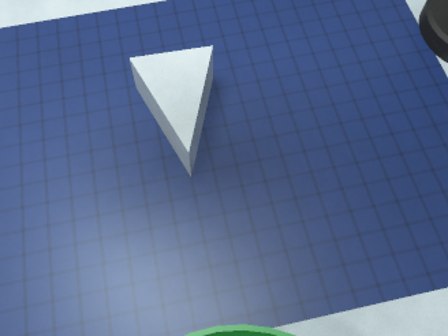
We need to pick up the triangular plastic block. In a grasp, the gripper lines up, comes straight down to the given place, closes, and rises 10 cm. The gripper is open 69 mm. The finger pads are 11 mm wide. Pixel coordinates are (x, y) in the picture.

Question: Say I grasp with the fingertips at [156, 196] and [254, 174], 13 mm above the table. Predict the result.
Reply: The fingers miss it, and close on air.
